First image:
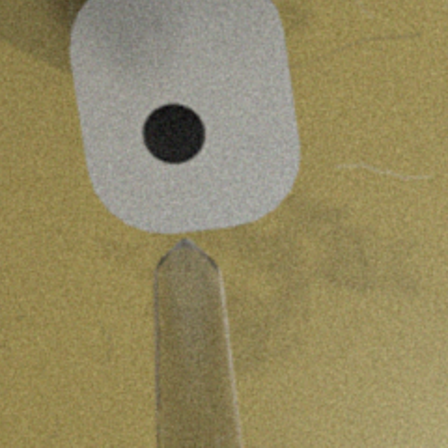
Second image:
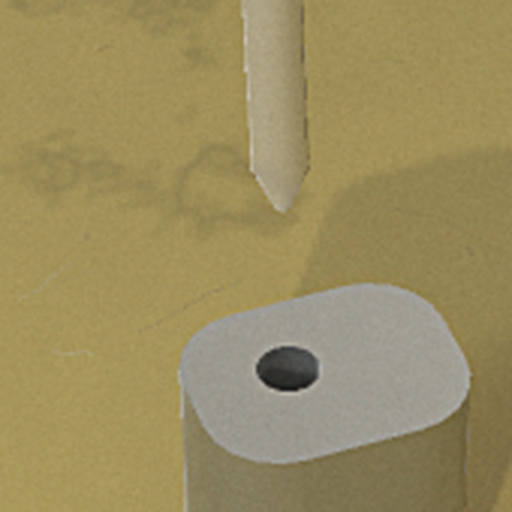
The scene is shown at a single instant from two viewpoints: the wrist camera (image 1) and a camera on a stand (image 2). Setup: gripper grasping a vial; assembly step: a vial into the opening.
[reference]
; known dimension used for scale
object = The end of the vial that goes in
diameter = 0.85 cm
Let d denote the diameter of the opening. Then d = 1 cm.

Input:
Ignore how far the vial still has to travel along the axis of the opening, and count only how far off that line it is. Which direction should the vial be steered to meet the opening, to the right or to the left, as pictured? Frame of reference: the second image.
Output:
It should be steered to the right.
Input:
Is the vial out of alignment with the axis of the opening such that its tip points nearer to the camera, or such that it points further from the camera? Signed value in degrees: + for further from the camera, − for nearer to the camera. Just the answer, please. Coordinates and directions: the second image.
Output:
-4
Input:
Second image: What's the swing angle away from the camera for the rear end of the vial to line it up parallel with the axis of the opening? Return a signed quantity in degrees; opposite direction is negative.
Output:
-4
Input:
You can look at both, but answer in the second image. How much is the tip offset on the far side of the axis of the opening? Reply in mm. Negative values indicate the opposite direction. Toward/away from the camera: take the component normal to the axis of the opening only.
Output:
2
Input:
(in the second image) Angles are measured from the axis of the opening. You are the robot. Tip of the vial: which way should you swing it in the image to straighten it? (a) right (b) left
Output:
b
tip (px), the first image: (185, 246)
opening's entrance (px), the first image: (173, 133)
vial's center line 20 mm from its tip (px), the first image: (192, 346)
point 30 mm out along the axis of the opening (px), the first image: (197, 236)
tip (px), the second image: (282, 207)
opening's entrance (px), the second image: (288, 368)
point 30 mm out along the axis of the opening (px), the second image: (287, 224)
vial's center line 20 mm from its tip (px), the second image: (277, 96)
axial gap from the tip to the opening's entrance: 32 mm
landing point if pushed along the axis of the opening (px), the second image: (284, 361)
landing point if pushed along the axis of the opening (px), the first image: (162, 135)
